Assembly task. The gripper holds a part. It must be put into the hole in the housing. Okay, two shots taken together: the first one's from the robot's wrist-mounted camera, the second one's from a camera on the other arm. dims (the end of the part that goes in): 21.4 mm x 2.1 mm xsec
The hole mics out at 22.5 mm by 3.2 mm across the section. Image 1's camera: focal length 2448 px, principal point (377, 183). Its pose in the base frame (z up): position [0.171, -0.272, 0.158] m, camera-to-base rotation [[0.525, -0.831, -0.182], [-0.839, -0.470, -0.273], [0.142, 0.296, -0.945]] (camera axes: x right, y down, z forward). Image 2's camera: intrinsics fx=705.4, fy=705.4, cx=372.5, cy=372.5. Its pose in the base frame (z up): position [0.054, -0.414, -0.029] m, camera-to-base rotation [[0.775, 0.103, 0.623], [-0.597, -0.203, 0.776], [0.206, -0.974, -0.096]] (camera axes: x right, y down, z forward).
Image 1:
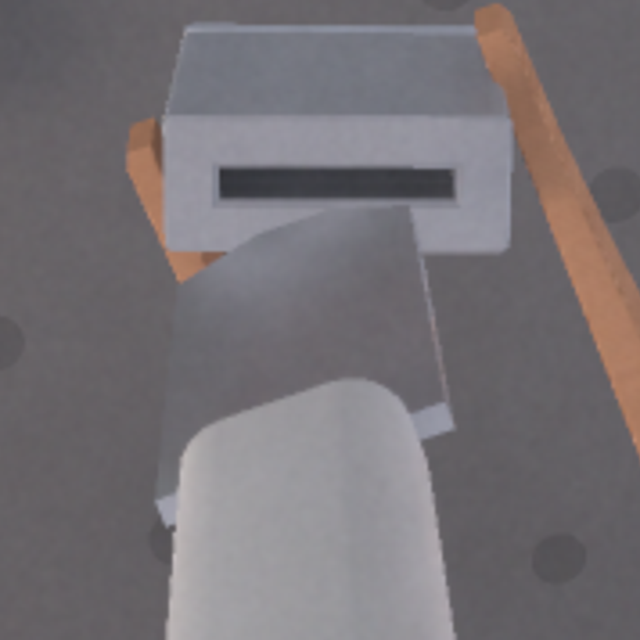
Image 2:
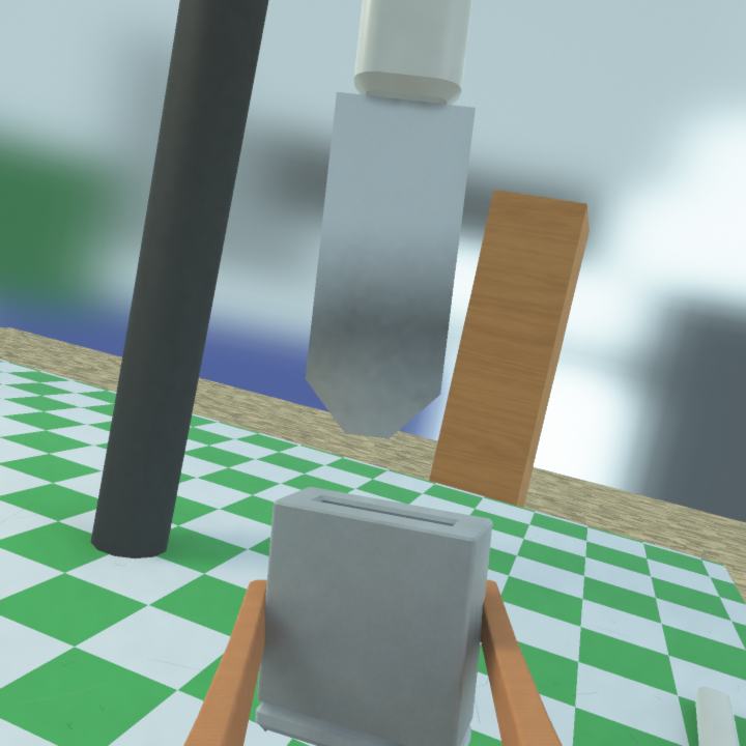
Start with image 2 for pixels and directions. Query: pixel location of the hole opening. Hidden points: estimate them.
(383, 509)
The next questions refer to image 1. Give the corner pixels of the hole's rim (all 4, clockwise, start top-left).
(218, 169), (456, 170), (456, 202), (218, 201)
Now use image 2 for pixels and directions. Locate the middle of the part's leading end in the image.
(367, 435)
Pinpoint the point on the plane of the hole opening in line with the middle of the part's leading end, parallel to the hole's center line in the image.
(360, 506)
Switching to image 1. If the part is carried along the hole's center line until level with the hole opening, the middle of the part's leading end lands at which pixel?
(297, 188)
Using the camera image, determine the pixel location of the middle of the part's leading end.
(295, 226)
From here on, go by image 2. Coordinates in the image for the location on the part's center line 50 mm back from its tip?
(404, 117)
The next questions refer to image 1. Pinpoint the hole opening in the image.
(337, 185)
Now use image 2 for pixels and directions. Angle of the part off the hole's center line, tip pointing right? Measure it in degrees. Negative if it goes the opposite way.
-1
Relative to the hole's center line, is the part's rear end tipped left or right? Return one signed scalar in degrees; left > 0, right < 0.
-1
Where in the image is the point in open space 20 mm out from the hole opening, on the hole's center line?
(395, 384)
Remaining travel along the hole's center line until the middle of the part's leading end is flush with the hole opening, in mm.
11.4 mm
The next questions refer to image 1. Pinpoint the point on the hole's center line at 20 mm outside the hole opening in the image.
(338, 255)
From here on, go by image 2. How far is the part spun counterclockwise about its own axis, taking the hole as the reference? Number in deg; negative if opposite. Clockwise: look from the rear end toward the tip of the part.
20
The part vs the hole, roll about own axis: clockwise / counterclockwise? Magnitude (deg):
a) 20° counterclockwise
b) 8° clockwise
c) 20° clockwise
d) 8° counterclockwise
a
